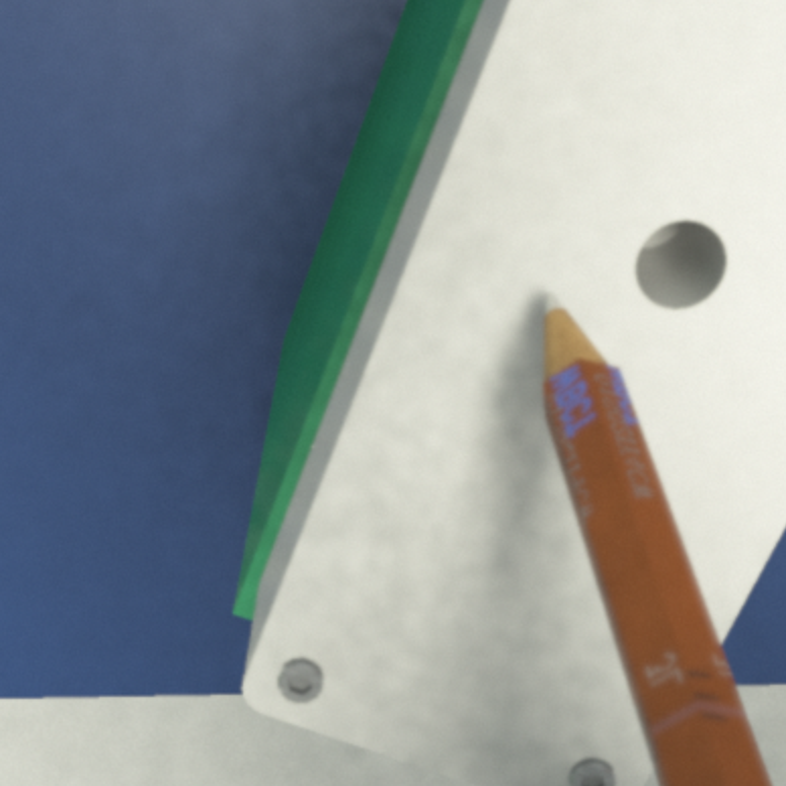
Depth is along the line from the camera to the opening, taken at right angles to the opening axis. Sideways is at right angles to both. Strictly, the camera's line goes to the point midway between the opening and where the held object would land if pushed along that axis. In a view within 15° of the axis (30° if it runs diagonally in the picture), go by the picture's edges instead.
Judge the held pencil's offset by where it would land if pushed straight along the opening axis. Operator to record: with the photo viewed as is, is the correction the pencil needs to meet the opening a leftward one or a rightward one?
Rightward
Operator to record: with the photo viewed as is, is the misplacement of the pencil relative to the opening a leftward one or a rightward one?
Leftward
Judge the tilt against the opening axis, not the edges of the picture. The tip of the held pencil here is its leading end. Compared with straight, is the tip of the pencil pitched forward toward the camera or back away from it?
The tip is pitched forward toward the camera.
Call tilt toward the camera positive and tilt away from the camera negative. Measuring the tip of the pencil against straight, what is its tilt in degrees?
+21°
